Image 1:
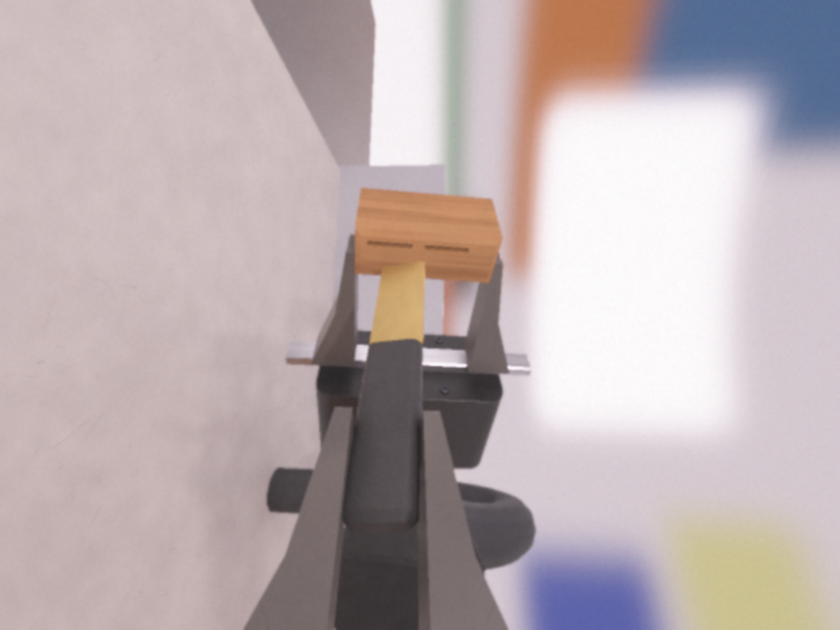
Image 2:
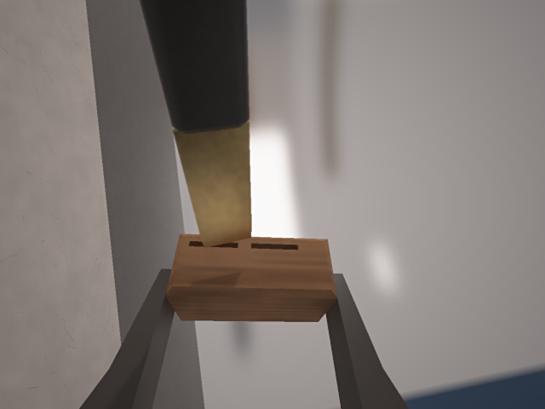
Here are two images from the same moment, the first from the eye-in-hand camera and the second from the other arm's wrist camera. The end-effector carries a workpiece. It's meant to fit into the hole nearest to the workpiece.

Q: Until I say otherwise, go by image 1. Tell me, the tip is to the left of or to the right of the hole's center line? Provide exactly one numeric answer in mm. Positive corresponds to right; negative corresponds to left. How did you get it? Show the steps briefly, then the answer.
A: Tip at (403, 264), hole at (389, 244)
Gap along the axis ≈ 8.0 mm
Pushed straight in, it lands at (403, 252)
Its miss has a component of 14.5 px right
Scale that way ≈ 2.44 px/mm
Offset = 14.5 / 2.44 = 5.9 mm
Final answer: 5.9
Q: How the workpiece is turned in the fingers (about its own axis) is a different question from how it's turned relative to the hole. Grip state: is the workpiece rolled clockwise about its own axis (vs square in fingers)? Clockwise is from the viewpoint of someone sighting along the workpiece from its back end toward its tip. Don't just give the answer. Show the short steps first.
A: Across its tip, its midline runs from (383, 267) to (424, 261)
Square in the fingers, that would run from (382, 262) to (424, 266)
So it's rolled about 15° counterclockwise
Final answer: No
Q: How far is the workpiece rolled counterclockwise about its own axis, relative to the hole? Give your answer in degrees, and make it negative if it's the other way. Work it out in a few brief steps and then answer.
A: Across its tip, its midline runs from (383, 267) to (424, 261)
Matched to the hole, that would run from (382, 262) to (424, 266)
So it's rolled about 16° counterclockwise
Final answer: 16
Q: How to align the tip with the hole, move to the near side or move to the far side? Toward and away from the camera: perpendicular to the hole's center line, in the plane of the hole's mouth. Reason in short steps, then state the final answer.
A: Image 1: tip at (403, 264), hole at (389, 244)
Image 2: tip at (228, 242), hole at (213, 244)
Let g be the gap along the axis, d the offset away from image 1's camera, and s the offset to the right in image 1
s ≈ 6.0 mm
In image 1 it looks 7.5 mm out along the axis: 0.6 g + 0.8 d - 0.02 s = 7.5
In image 2 it looks -0.1 mm out along the axis: 0.5 g - 0.84 d - 0.19 s = -0.1
Solving: g = 8.0 mm, d = 3.5 mm
Final answer: Near side
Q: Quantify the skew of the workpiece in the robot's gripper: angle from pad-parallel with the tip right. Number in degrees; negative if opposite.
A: 3
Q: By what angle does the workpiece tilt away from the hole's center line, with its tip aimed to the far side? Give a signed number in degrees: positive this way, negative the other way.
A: 5
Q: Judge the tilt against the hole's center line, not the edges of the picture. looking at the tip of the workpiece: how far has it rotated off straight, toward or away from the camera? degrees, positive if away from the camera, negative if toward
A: +5°
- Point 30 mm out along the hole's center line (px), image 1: (386, 295)
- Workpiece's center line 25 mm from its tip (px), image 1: (400, 303)
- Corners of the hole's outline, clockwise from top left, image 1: (366, 240), (412, 244), (412, 248), (366, 245)
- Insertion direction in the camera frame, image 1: [-0.02, -0.72, 0.69]
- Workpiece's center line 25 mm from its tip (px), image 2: (221, 191)
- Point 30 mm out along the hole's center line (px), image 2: (205, 193)
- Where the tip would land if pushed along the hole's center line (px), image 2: (229, 252)
